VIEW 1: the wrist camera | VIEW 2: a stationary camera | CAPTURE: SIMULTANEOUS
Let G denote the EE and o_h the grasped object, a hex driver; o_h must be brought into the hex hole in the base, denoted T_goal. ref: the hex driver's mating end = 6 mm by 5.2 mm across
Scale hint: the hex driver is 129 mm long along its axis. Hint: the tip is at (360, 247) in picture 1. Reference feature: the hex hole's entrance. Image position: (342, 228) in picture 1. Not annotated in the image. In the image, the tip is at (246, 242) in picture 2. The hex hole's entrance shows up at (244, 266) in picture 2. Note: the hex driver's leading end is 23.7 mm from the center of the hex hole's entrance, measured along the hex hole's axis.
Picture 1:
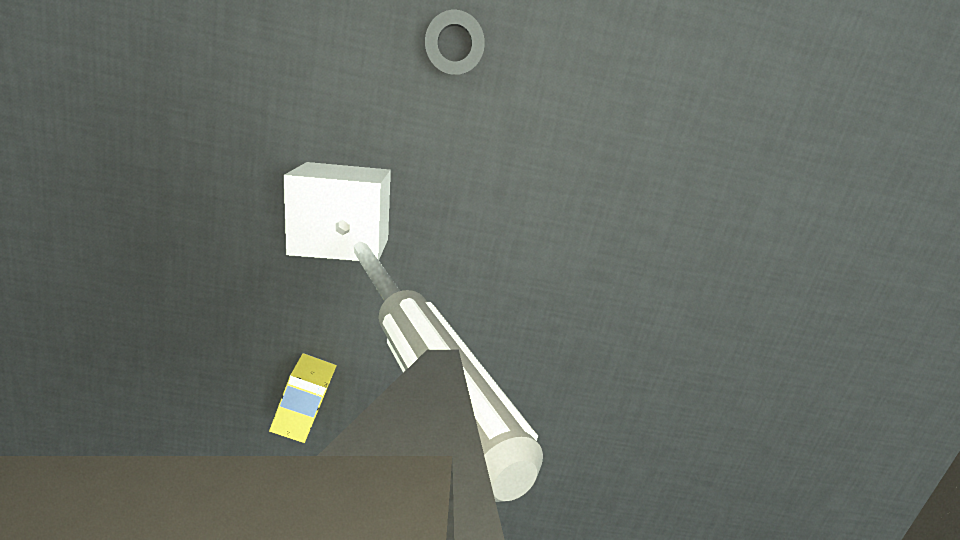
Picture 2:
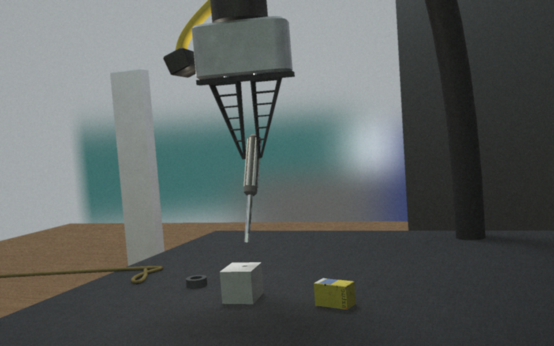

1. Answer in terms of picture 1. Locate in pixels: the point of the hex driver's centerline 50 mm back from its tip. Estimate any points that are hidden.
(396, 301)
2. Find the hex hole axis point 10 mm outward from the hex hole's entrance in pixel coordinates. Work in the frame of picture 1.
(337, 234)
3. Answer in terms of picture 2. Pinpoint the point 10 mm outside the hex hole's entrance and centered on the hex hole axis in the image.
(244, 257)
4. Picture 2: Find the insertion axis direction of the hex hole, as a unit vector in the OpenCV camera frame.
[0.07, 0.99, 0.07]
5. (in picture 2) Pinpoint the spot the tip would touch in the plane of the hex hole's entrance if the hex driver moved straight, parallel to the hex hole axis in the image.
(248, 263)
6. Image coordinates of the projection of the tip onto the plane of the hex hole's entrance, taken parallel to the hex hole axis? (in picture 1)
(369, 231)
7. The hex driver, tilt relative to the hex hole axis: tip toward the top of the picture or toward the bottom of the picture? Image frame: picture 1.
up
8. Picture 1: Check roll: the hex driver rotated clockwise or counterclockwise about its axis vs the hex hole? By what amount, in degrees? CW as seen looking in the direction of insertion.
counterclockwise, 6°
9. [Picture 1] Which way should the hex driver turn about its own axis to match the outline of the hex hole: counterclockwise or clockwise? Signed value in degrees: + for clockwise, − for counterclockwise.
6
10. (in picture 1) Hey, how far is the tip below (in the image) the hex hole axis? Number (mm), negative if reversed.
1.5
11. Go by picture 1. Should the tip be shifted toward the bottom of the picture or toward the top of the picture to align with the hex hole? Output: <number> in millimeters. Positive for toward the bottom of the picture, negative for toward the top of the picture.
-1.5
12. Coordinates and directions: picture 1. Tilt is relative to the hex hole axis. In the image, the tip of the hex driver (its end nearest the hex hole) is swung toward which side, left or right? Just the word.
left
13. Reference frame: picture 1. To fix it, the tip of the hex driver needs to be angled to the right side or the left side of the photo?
It needs to be angled to the right side.
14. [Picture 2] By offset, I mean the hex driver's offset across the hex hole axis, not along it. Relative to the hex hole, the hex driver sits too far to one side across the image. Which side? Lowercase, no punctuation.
right
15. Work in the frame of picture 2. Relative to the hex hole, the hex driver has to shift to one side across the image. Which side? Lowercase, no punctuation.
left
